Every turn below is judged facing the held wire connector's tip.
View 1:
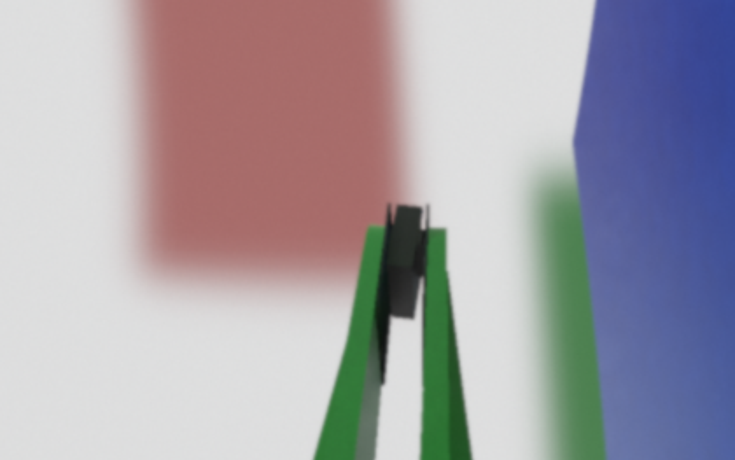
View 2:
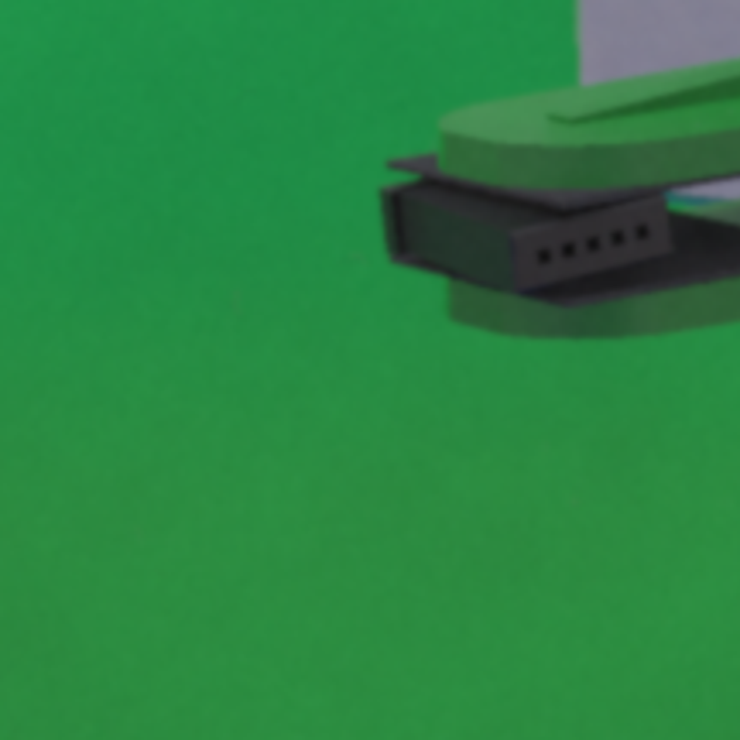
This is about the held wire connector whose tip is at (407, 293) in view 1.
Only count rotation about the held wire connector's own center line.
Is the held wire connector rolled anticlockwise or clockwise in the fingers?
Anticlockwise
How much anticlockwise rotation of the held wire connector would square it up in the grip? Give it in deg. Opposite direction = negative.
-5
